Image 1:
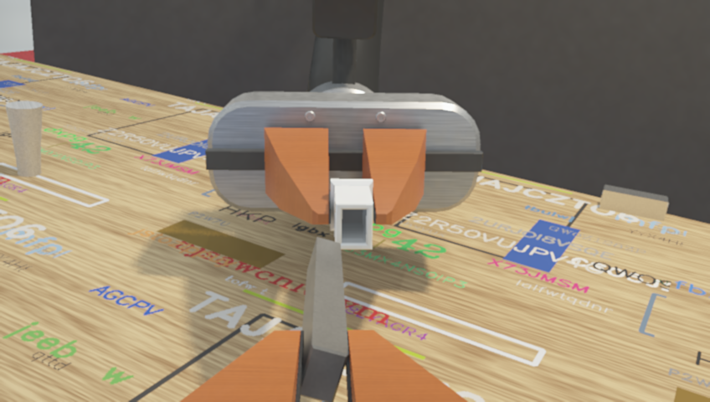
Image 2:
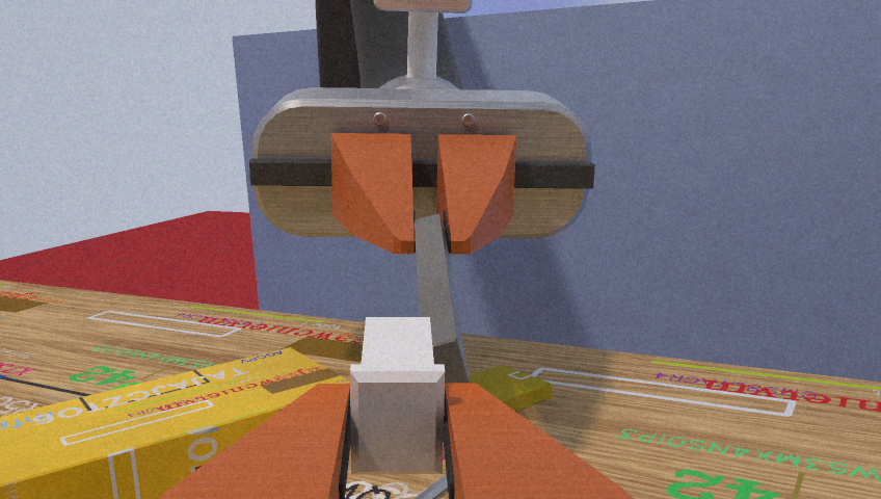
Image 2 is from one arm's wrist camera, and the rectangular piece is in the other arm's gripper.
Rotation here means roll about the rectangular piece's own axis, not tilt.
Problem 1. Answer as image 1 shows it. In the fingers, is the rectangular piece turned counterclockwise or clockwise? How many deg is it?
clockwise, 15.9 deg

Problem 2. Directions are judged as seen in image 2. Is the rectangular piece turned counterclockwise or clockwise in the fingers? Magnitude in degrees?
counterclockwise, 15.9 deg

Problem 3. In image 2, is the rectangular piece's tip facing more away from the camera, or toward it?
toward
